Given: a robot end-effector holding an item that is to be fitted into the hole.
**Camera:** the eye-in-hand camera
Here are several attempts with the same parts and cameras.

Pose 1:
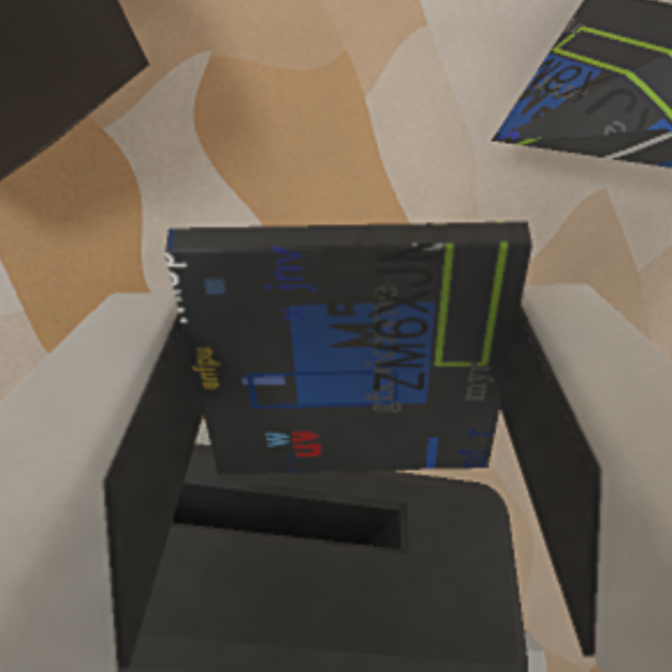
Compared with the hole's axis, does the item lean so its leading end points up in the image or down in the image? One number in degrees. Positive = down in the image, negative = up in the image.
1

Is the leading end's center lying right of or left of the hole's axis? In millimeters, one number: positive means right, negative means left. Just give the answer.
2.9

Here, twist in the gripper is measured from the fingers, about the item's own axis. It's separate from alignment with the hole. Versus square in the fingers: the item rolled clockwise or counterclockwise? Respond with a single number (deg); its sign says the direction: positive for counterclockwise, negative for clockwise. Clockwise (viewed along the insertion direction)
0

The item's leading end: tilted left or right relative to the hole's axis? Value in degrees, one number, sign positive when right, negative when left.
20

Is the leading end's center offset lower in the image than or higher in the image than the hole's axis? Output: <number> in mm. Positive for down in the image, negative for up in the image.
0.4

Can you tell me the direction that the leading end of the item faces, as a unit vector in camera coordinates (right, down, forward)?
[0.00, 0.71, 0.70]

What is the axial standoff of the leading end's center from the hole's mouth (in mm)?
13.6

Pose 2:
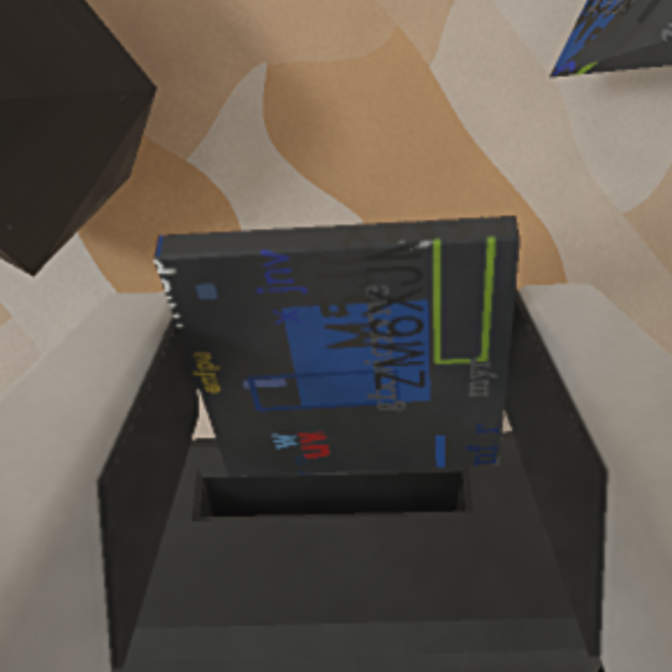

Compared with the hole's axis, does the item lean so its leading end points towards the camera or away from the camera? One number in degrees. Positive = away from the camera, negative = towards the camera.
0

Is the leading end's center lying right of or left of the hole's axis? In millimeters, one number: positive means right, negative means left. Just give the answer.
3.0

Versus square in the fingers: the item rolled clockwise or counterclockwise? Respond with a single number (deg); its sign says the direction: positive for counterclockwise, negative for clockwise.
0

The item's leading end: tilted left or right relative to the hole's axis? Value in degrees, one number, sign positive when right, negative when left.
3

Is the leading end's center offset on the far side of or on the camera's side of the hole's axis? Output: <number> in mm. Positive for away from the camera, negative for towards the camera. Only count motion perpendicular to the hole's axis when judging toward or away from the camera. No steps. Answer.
-1.6

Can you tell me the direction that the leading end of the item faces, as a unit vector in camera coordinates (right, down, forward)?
[0.06, 0.71, 0.70]

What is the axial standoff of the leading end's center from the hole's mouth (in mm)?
9.7

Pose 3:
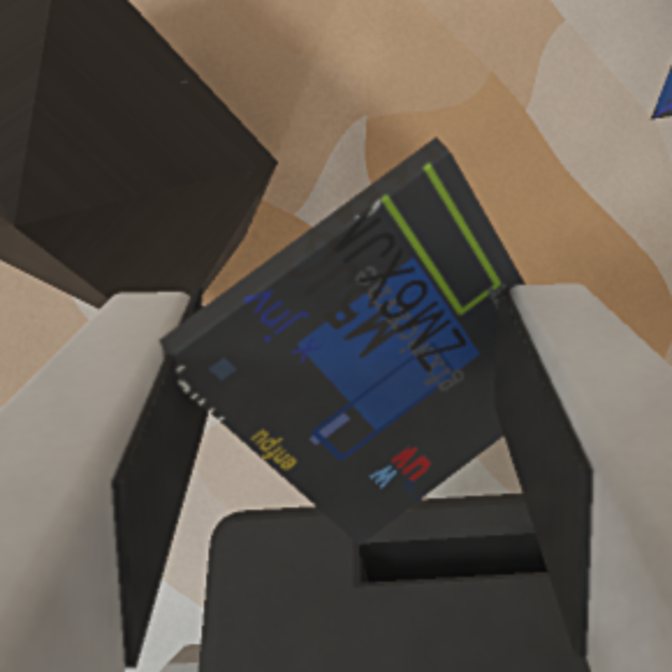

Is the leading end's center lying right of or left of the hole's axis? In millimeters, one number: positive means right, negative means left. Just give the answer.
-1.7

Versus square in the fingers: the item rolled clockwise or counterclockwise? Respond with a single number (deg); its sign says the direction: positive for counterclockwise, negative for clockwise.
26

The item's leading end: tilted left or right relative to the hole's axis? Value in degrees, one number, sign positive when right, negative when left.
19

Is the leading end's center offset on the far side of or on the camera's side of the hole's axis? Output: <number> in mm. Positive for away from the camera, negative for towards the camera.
1.0

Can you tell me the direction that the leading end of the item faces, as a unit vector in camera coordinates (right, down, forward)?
[0.42, 0.65, 0.63]

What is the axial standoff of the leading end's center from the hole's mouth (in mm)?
19.6

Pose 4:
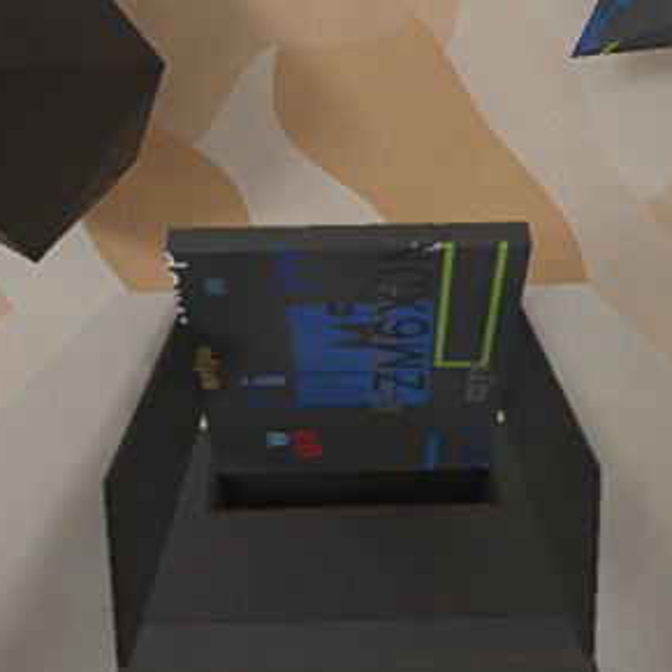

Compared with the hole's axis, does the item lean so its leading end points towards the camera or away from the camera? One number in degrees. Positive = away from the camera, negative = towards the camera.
0

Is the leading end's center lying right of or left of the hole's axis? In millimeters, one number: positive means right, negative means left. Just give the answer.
0.0

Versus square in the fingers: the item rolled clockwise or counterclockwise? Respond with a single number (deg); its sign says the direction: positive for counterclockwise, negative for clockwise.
0

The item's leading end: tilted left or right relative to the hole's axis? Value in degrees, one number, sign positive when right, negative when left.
0

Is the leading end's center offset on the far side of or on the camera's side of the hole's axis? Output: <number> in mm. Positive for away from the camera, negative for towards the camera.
0.0

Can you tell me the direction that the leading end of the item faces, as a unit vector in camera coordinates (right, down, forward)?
[0.00, 0.71, 0.70]

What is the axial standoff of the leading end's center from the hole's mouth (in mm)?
4.2

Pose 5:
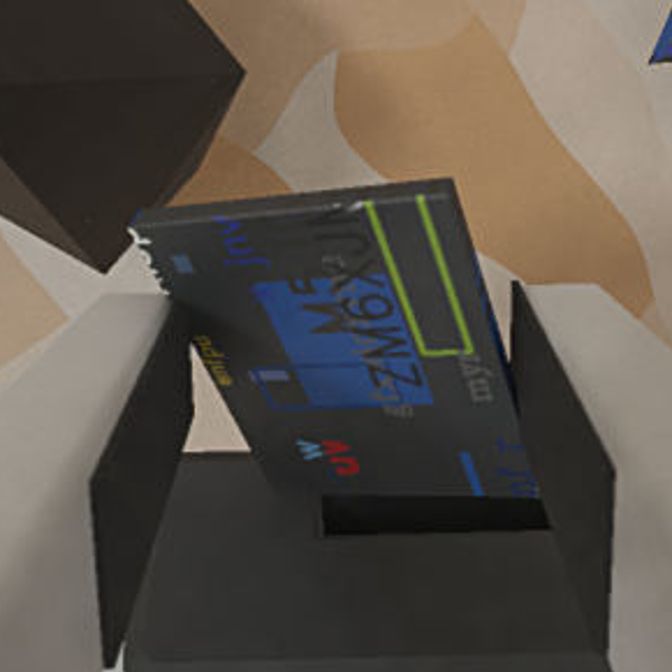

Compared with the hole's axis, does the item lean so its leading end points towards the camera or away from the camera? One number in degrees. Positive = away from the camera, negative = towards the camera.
-9

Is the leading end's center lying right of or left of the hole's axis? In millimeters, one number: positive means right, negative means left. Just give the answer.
-5.4

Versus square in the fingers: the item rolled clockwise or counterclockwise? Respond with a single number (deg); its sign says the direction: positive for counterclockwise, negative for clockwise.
-14

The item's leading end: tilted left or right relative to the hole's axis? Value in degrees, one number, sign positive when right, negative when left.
18

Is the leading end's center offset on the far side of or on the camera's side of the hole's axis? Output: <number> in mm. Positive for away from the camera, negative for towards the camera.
-1.0

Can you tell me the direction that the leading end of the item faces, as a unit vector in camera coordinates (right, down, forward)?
[0.29, 0.81, 0.52]

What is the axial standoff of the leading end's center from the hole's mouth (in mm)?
4.3

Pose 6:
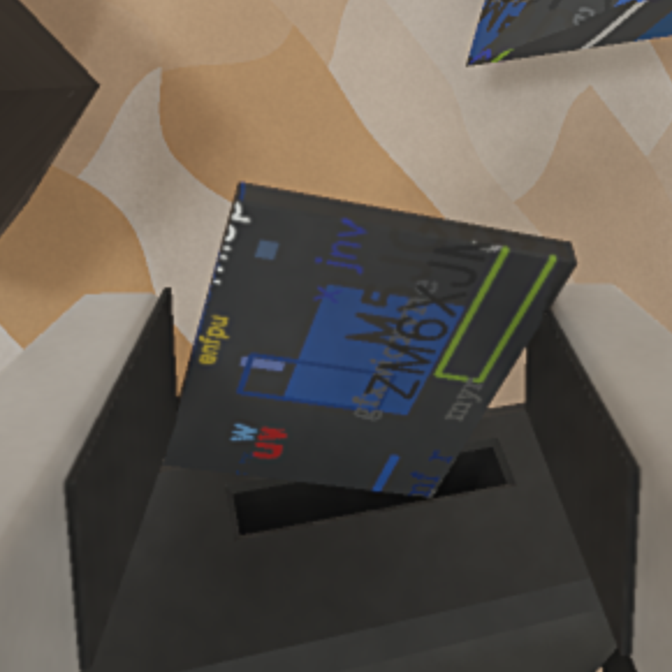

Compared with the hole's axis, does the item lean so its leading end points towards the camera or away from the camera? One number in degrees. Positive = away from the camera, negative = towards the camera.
-4

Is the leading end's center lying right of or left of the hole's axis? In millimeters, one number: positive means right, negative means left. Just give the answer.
-6.8

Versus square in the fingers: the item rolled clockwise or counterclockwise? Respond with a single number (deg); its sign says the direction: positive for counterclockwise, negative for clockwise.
1

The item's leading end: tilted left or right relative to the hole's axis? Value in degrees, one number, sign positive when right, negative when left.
-7

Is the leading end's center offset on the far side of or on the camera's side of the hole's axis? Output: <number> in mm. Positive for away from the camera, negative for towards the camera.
-3.2

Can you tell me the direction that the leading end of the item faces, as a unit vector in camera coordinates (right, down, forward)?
[-0.27, 0.75, 0.61]

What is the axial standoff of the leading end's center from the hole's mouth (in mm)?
4.7

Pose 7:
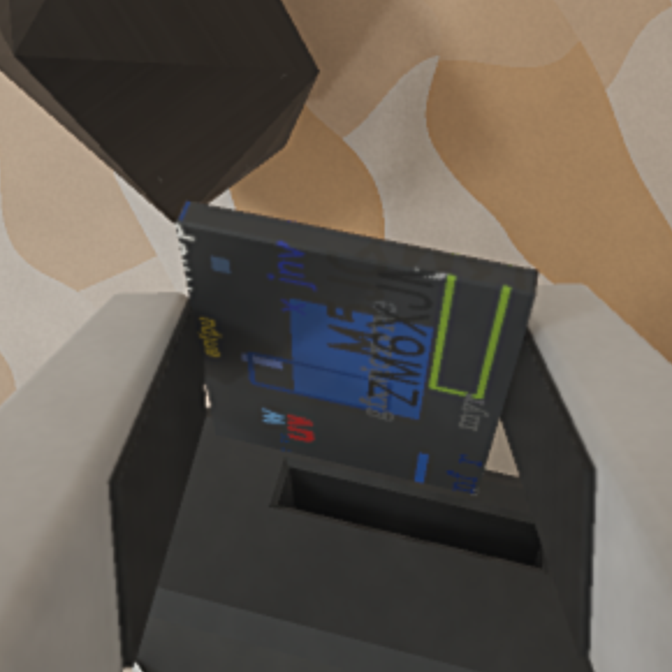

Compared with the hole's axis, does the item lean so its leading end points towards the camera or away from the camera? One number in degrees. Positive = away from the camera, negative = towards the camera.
0

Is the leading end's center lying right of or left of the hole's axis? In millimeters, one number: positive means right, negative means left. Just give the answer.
-6.1

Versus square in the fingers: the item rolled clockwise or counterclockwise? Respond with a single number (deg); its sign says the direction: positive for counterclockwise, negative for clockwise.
-14

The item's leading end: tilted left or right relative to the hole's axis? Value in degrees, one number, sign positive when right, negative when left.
-2

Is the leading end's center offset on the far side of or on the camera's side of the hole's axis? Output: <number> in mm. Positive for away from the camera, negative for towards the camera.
1.3

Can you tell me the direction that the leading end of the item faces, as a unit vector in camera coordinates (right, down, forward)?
[-0.03, 0.68, 0.73]

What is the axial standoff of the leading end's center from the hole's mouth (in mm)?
10.0

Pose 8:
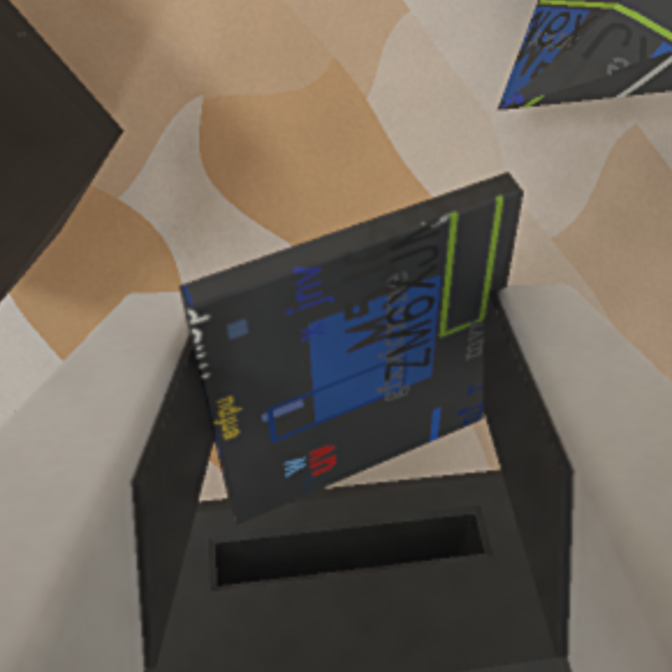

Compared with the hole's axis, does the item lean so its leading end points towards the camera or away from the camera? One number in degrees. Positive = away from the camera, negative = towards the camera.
2

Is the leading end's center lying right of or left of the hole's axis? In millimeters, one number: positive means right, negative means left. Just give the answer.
-1.0

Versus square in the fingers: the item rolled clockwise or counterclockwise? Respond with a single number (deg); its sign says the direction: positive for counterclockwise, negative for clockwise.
23

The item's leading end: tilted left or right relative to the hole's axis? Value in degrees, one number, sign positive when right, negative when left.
6

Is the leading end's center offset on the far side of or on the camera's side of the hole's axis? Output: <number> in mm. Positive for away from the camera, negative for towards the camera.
2.5

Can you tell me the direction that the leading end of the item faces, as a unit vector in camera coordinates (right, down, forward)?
[0.00, 0.71, 0.70]

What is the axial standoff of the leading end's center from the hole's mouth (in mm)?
11.7
